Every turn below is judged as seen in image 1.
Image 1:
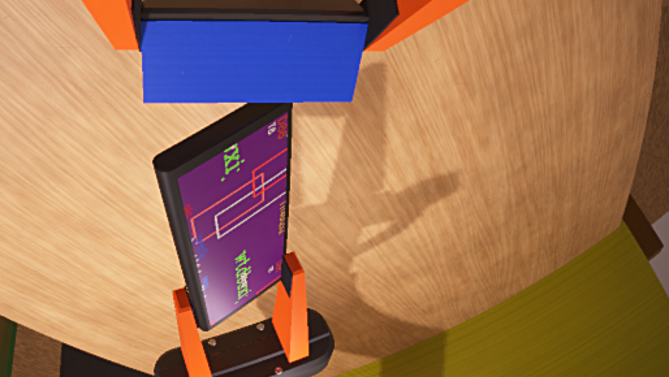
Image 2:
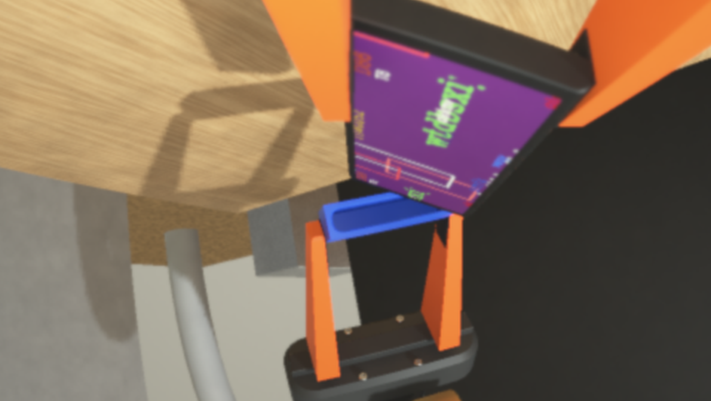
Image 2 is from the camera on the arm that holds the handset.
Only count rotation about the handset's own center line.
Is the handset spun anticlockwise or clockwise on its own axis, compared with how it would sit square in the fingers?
anticlockwise

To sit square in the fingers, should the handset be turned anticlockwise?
no
